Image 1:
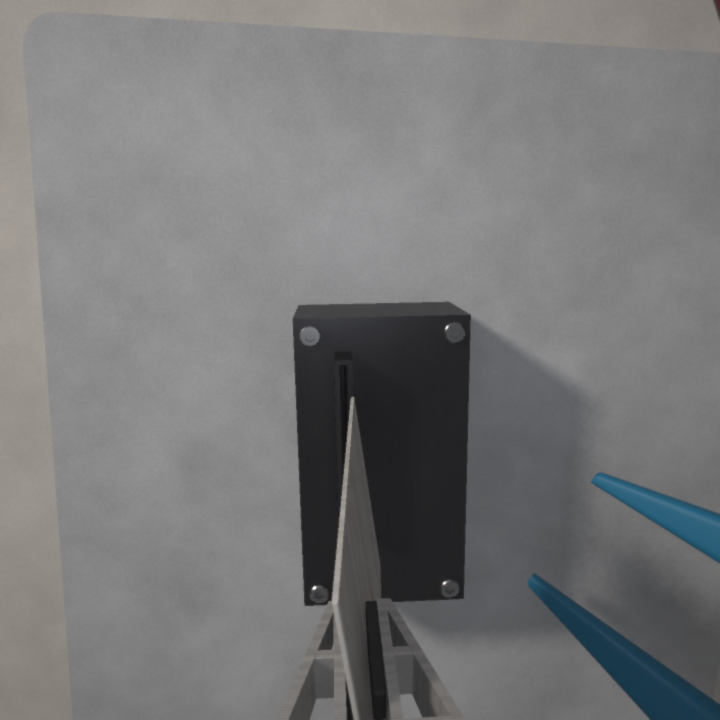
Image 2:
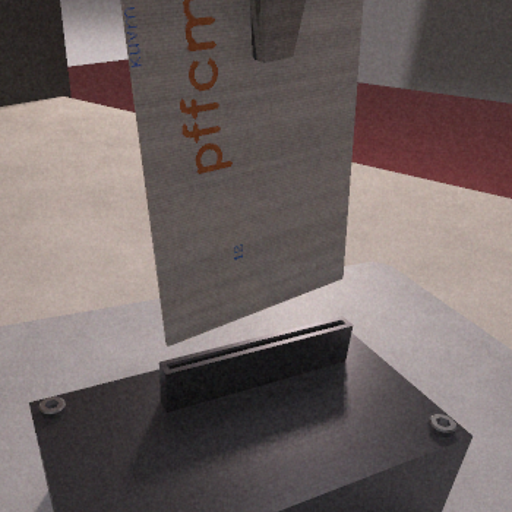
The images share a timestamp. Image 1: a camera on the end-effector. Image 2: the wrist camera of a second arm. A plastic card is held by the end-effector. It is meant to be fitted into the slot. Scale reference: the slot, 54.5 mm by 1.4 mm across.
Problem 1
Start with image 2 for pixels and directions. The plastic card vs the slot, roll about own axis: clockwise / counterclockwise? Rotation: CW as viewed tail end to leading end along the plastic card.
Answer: Counterclockwise

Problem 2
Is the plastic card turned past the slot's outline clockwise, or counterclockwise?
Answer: counterclockwise

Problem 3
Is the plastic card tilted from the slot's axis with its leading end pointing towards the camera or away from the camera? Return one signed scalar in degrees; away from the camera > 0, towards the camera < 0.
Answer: -1

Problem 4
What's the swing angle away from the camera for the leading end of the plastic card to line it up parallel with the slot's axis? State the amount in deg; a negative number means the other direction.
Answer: 1

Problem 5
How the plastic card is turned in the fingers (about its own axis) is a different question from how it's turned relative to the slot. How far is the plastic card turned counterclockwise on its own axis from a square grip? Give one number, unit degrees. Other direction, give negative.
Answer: 8

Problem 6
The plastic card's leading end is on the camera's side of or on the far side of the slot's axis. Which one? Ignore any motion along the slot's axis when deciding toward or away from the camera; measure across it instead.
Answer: Camera's side

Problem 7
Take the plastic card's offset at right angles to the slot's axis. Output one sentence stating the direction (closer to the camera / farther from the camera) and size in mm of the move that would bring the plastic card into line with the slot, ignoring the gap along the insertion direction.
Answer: Move it 7 mm farther from the camera.

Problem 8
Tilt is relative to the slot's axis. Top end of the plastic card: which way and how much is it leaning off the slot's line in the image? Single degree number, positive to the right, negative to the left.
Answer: -5°

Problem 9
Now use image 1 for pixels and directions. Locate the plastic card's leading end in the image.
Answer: (366, 483)

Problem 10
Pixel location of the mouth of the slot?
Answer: (345, 451)

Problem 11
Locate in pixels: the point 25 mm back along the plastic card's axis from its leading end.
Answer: (365, 531)

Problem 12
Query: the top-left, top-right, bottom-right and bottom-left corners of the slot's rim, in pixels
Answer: (341, 369), (346, 369), (349, 528), (345, 529)

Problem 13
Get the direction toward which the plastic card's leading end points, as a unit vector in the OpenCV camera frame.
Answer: [0.01, -0.28, 0.96]

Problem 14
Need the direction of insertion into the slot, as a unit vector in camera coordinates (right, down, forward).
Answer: [-0.05, -0.22, 0.97]

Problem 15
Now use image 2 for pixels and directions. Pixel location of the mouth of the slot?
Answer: (261, 342)

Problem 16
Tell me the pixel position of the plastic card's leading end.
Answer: (261, 309)

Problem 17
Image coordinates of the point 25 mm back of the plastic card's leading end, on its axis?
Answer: (260, 214)

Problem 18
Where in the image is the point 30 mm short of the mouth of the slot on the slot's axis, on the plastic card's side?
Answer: (270, 243)

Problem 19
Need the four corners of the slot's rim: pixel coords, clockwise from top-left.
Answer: (171, 363), (338, 321), (341, 324), (173, 367)

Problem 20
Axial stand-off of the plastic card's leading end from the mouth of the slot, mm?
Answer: 15 mm

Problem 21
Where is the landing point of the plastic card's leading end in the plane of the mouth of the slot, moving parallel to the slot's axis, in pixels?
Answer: (257, 357)

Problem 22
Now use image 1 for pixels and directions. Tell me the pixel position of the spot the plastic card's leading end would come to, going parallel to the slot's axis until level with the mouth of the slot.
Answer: (363, 464)
